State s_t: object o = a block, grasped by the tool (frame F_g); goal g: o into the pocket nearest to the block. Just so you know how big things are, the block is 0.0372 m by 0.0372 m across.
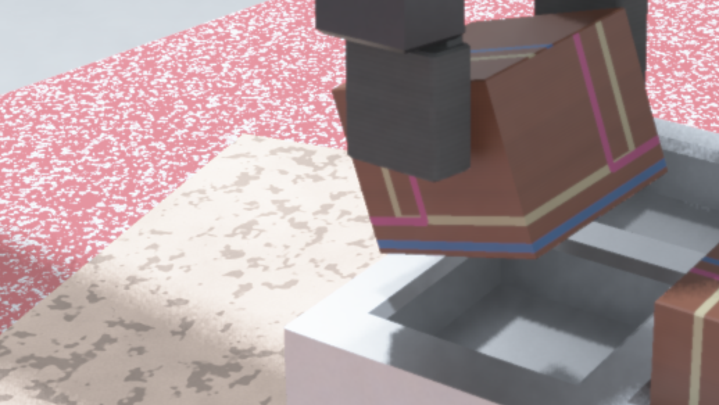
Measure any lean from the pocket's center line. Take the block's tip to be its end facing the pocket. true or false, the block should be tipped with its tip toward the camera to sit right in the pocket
false
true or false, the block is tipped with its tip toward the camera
true
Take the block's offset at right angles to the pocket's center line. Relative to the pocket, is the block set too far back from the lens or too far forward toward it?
Too far back from the lens, 1 mm.
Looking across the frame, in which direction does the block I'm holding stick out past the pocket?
To the left.
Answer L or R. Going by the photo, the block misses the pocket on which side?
L
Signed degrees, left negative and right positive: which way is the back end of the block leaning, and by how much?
-16°
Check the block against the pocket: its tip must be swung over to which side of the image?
Left
